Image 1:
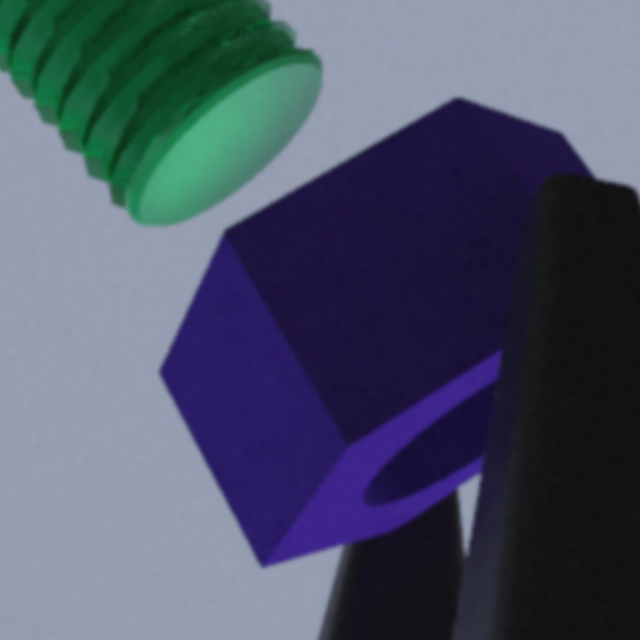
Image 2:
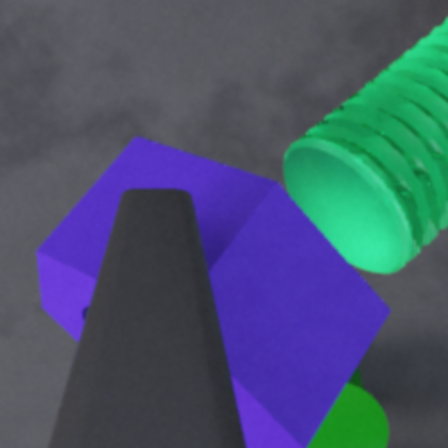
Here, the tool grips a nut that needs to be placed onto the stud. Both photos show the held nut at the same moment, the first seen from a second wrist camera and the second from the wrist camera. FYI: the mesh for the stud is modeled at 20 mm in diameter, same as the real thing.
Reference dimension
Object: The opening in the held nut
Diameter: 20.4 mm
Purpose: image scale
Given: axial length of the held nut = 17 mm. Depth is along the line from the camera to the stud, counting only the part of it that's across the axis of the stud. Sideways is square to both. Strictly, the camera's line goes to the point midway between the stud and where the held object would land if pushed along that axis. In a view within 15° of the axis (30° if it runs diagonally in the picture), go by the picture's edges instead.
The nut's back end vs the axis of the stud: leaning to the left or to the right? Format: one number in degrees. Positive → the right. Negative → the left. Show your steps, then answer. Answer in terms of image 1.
Leading end at [366, 244]
10 mm back along its center line: [432, 347]
If it were straight, that would be at [452, 337]
The difference has a component of 21.4 px to the left
At about 13.19 px/mm, that's 21.4 / 13.19 = 1.6 mm
Its back end leans asin(1.6 / 10) = 9° that way, so its leading end points to the right
Answer: -9
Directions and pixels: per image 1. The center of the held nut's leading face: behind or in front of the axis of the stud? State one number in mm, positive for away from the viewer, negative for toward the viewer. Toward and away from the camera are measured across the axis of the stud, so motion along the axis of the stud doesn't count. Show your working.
Image 1: leading end at [366, 244], stud at [234, 146]
Image 2: leading end at [244, 250], stud at [339, 210]
Let g be the gap along the axis, d the offset away from image 1's camera, and s the offset to the right in image 1
s ≈ 2.5 mm
In image 1 it looks 12.7 mm out along the axis: 0.94 g + 0.35 d = 12.7
In image 2 it looks -3.6 mm across the axis (down is positive): -0.72 d - 0.7 s = -3.6
Solving: g = 12.6 mm, d = 2.6 mm
Answer: 2.6
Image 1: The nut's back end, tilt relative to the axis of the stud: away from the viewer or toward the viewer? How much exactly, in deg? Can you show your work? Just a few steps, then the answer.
If it were straight, the nut would be seen about 77° from end-on
It's seen about 69° from end-on
Its back end leans 77 - 69 = 8° toward the viewer, so its leading end points away from the viewer
Answer: 8° toward
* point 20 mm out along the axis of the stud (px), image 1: [402, 331]
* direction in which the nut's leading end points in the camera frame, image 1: [-0.54, -0.74, 0.40]
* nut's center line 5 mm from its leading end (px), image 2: [220, 283]
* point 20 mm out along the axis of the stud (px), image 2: [218, 315]
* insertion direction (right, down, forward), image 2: [0.74, -0.55, 0.38]
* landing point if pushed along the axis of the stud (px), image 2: [319, 188]
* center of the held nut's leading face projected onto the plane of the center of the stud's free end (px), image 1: [265, 133]
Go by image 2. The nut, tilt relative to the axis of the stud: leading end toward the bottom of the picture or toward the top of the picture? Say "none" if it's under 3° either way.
up
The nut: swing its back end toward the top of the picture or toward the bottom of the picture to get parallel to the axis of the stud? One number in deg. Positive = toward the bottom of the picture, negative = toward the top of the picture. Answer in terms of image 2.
-12
